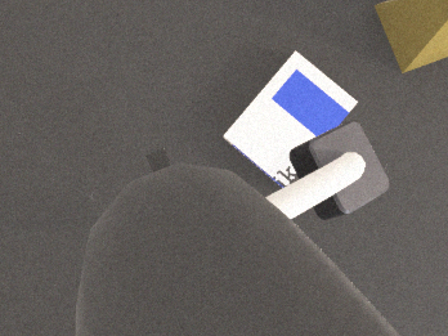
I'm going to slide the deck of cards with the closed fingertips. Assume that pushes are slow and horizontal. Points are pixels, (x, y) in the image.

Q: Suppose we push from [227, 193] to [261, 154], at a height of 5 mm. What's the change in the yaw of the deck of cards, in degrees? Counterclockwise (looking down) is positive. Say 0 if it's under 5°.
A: 0
